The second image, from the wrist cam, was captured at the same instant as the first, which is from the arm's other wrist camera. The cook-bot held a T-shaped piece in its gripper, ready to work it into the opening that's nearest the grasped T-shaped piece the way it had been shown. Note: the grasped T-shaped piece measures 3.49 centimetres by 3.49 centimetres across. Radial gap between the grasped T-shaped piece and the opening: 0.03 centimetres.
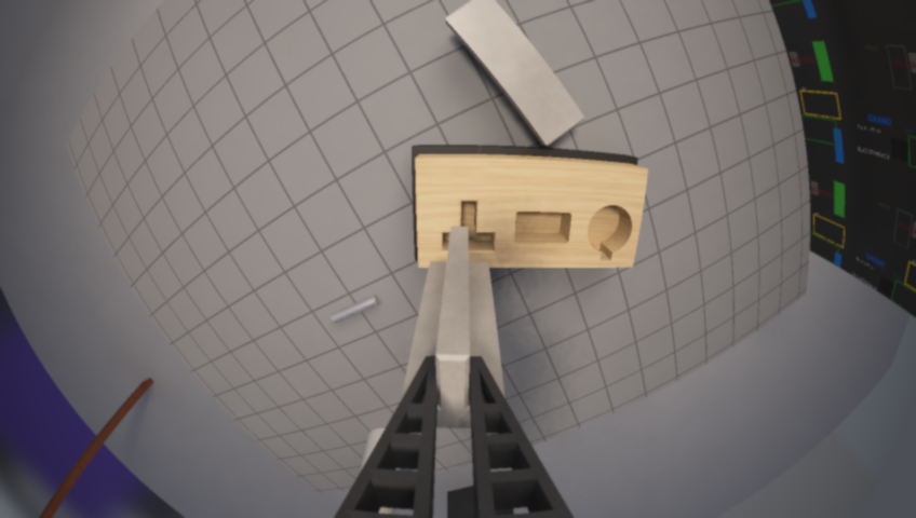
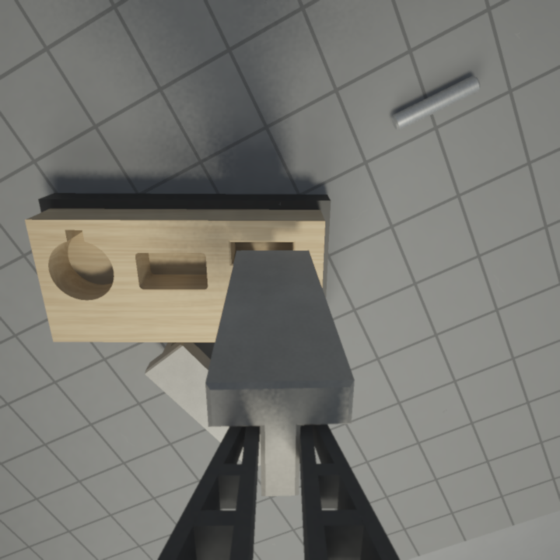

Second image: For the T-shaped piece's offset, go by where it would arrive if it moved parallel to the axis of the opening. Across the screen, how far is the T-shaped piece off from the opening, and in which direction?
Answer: 6.2 mm to the right

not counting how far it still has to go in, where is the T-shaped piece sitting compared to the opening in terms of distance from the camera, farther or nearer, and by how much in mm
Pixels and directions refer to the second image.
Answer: nearer, 7.1 mm

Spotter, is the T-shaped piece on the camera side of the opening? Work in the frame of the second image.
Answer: Yes

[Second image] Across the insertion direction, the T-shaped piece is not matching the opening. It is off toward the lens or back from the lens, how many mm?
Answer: Toward the lens, 7.1 mm.

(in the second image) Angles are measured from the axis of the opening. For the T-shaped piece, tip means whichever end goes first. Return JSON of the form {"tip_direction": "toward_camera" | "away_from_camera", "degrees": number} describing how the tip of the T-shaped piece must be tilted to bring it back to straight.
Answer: {"tip_direction": "toward_camera", "degrees": 3}

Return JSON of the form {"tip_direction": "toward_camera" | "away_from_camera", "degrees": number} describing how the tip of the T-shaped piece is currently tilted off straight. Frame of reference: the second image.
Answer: {"tip_direction": "away_from_camera", "degrees": 3}

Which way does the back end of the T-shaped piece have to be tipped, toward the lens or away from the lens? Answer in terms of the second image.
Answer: Away from the lens

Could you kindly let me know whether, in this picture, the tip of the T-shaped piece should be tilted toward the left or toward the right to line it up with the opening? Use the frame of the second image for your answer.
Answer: The tip should be tilted toward the right.

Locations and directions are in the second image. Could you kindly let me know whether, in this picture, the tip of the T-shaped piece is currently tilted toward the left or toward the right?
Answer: The tip is tilted toward the left.

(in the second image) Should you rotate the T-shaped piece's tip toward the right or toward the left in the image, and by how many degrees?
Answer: Toward the right, 2°
